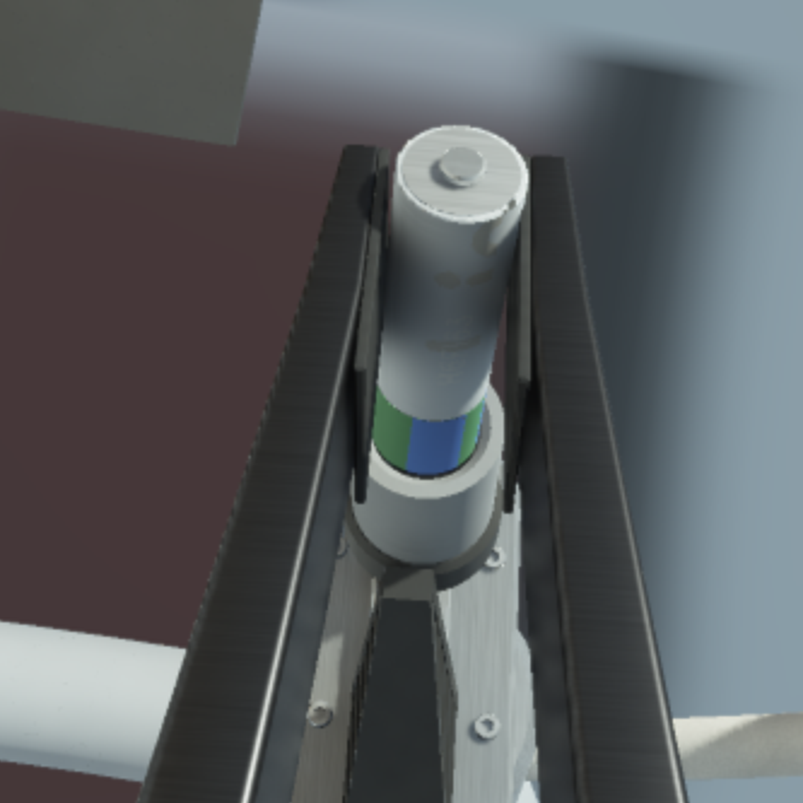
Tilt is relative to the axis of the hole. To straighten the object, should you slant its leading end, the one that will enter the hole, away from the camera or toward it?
away
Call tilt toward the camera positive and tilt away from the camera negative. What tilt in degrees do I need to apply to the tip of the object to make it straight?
-9°
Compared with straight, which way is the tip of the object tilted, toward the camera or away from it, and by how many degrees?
Toward the camera, 9°
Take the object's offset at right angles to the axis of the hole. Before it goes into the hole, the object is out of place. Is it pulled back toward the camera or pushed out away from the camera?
Pulled back
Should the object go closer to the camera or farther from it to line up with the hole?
Farther
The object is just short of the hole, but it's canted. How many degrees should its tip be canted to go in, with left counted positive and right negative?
-3°
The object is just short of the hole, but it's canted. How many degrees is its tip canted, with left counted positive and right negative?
+3°
